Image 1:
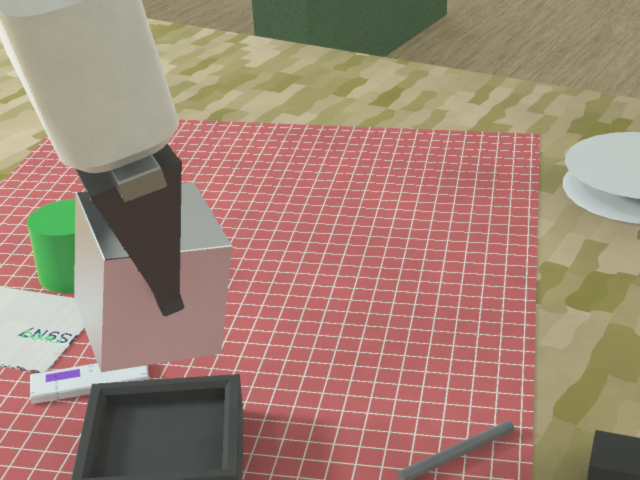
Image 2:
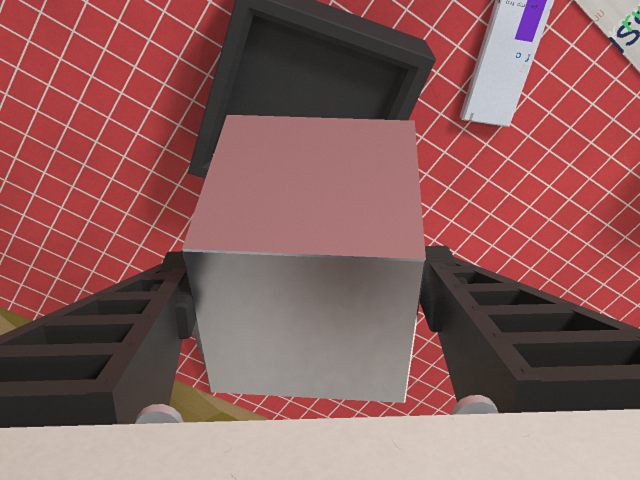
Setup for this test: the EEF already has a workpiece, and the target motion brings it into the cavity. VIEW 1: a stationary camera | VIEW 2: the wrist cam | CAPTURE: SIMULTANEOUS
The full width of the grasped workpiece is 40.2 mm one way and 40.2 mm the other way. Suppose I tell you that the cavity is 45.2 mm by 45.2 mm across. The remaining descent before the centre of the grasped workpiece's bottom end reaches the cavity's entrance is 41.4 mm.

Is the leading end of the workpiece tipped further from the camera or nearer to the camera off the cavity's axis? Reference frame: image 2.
Nearer
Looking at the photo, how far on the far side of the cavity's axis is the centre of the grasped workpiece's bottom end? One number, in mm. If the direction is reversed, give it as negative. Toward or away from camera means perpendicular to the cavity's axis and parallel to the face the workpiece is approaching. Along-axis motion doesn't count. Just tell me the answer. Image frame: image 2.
1.0
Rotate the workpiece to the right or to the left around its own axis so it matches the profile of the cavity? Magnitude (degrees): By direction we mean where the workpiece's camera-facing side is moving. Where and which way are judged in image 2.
Right, 20°
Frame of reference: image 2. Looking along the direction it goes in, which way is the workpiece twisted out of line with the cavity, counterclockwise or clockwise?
It's twisted 20° counterclockwise out of line.
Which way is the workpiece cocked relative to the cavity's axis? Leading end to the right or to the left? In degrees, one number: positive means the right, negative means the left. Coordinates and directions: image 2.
6
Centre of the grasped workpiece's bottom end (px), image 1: (146, 326)
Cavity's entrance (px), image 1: (160, 426)
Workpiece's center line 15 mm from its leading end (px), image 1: (148, 290)
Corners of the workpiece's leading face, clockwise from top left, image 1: (74, 300), (186, 286), (221, 354), (100, 373)
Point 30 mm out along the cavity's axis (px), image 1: (149, 358)
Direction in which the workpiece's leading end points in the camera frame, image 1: [-0.13, 0.84, 0.53]
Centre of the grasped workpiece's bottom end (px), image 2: (320, 191)
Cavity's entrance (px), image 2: (306, 119)
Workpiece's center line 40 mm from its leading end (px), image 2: (306, 320)
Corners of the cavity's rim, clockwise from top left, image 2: (253, 16), (409, 71), (350, 205), (209, 163)
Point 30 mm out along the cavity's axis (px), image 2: (308, 166)
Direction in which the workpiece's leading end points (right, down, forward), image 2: [0.07, -0.66, 0.75]
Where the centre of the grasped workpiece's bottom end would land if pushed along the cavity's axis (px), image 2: (315, 122)
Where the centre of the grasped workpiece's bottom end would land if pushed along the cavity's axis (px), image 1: (160, 421)
